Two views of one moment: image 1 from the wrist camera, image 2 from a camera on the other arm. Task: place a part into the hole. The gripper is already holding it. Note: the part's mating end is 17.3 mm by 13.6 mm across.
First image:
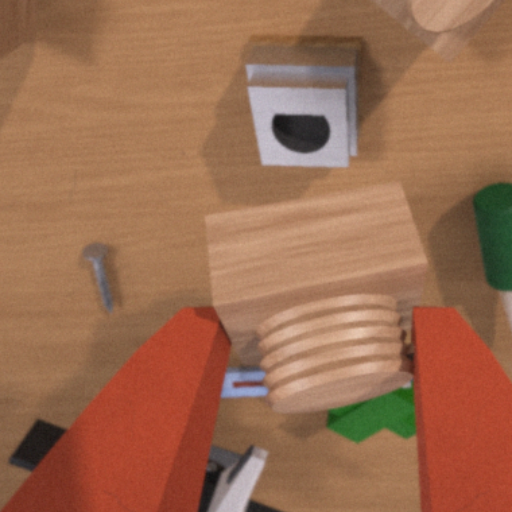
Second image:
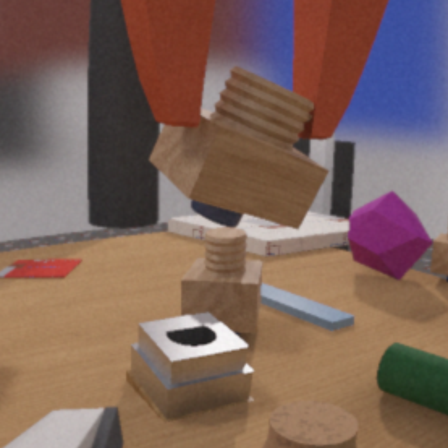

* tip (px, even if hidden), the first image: [305, 213]
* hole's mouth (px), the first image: [301, 129]
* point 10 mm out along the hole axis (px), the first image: [296, 149]
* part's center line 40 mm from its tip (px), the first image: [337, 362]
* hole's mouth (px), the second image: [191, 334]
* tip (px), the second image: [213, 215]
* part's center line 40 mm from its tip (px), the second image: [266, 103]
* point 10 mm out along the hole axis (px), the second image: [193, 307]
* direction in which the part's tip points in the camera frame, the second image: [-0.41, 0.81, 0.43]
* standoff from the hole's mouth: 40 mm
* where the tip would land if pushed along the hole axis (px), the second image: [204, 327]
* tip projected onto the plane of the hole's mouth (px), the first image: [322, 120]
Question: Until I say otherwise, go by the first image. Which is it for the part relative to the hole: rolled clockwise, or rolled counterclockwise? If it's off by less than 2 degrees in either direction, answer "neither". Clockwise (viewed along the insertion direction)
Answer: neither
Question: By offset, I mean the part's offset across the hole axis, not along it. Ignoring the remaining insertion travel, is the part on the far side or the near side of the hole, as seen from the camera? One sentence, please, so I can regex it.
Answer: It is on the near side.
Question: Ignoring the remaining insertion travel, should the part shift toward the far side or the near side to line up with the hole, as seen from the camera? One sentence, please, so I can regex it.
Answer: It should shift toward the far side.
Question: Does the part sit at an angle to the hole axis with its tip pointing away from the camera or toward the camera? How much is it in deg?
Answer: toward, 6 degrees
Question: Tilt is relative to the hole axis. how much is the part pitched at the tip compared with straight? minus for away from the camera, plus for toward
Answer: +6°
